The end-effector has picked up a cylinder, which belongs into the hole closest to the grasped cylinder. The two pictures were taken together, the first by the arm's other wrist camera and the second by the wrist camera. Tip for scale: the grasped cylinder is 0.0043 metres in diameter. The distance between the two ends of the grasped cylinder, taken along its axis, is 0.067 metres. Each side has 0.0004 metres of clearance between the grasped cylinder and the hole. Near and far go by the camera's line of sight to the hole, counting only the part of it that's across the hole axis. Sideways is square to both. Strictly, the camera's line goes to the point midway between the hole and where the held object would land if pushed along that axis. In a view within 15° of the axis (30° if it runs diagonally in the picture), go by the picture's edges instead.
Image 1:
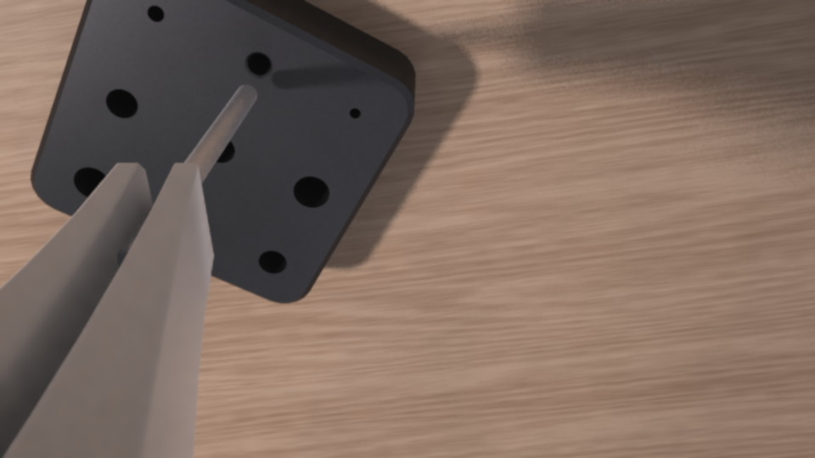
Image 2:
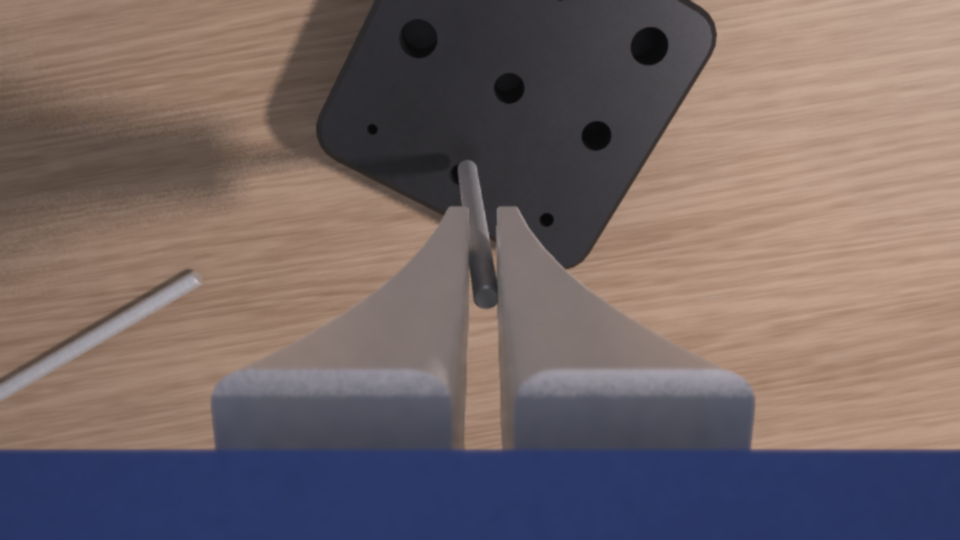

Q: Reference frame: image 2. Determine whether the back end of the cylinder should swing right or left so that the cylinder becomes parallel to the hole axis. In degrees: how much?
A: Left, 2°
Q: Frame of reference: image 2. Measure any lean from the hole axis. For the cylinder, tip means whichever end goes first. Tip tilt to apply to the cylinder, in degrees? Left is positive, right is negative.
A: -2°
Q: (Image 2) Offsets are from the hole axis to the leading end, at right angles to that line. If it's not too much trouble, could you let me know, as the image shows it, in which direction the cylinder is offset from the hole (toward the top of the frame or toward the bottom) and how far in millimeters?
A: Toward the top of the frame, 4 mm
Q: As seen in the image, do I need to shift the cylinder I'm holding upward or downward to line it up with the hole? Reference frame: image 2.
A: downward
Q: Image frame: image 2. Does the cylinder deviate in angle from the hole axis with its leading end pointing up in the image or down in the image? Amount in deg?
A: Up, 3°
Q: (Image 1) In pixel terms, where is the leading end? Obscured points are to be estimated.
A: [247, 93]
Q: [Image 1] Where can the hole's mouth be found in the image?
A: [258, 65]
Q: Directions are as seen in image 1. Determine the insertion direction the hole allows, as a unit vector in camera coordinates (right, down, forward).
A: [0.02, -0.54, 0.84]
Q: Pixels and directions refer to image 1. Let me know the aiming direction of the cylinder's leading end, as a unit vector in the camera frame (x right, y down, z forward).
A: [0.06, -0.49, 0.87]
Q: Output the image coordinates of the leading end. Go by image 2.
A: [467, 168]
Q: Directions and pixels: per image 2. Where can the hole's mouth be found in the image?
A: [461, 175]
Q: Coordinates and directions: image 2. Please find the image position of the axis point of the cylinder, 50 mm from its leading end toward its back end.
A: [480, 256]
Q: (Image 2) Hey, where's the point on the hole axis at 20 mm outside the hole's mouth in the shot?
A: [461, 200]
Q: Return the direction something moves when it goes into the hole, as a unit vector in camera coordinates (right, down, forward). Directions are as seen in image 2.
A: [-0.02, -0.36, 0.93]
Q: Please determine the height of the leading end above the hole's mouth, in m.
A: 0.007 m
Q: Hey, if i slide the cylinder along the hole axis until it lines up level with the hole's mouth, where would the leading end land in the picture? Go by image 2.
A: [466, 160]
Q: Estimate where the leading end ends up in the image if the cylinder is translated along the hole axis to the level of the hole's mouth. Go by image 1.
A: [254, 80]
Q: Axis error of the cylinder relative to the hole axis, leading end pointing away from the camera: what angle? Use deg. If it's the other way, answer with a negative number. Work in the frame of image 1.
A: 2
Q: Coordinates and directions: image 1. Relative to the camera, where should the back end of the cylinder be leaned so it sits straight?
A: Away from the camera
